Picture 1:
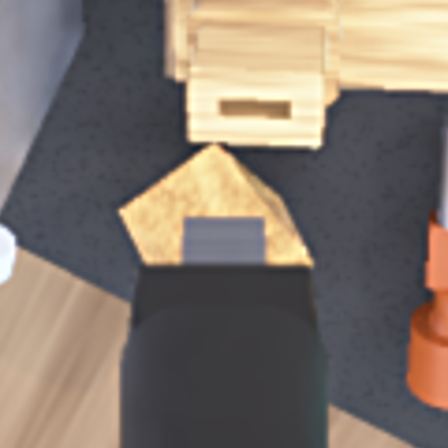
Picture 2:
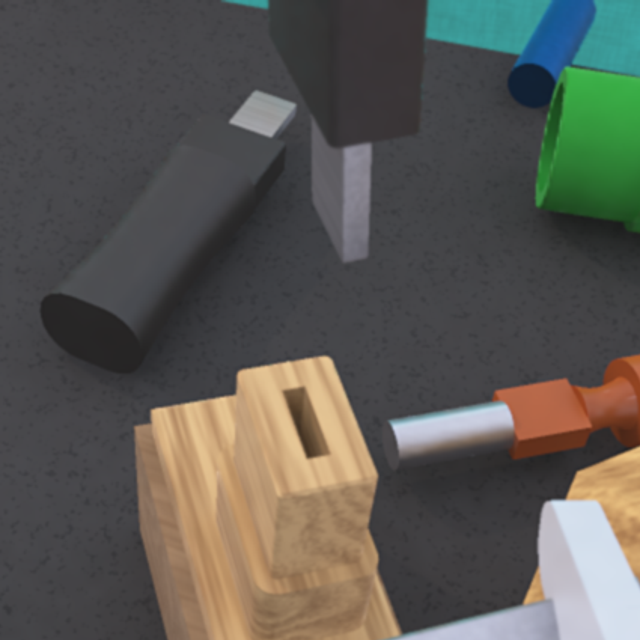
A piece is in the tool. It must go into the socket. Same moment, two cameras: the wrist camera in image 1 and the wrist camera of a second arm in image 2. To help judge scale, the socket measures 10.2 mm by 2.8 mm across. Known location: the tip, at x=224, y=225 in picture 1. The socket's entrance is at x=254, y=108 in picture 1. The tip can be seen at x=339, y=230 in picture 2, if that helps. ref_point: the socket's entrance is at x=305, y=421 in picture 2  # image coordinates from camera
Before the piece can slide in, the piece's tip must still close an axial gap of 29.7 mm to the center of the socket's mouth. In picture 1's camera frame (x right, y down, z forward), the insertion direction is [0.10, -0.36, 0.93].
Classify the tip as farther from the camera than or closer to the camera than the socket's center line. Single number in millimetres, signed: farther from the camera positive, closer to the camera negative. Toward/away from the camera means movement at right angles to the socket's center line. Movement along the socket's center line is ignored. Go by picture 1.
0.8

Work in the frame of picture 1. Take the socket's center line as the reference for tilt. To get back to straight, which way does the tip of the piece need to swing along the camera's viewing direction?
Toward the camera

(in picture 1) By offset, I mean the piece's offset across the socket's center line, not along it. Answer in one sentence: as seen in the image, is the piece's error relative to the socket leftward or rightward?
Its error is leftward.

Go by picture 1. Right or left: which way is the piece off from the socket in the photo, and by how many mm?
Left, 1.2 mm

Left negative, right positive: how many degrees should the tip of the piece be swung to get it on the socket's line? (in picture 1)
5.0°

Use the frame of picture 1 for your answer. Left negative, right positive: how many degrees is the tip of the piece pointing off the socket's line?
-5.0°

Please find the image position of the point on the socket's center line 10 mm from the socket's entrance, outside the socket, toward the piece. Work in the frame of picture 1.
x=248, y=143

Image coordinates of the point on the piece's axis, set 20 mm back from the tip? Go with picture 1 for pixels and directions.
x=224, y=316

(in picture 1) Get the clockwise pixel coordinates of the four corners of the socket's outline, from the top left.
x=217, y=98, x=291, y=101, x=291, y=119, x=217, y=116

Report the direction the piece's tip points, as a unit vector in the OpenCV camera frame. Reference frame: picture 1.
[0.00, -0.30, 0.95]

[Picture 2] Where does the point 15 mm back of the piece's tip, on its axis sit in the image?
x=340, y=87

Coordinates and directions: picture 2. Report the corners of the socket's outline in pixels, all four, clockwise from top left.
x=281, y=390, x=305, y=386, x=331, y=454, x=306, y=459

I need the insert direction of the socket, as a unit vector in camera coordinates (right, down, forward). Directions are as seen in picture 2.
[-0.06, 0.61, 0.79]

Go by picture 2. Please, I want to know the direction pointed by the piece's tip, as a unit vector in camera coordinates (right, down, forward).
[0.02, 0.67, 0.74]

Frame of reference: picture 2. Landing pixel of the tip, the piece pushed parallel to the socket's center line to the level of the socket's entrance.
x=314, y=429

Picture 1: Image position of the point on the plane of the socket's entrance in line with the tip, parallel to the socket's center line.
x=244, y=112
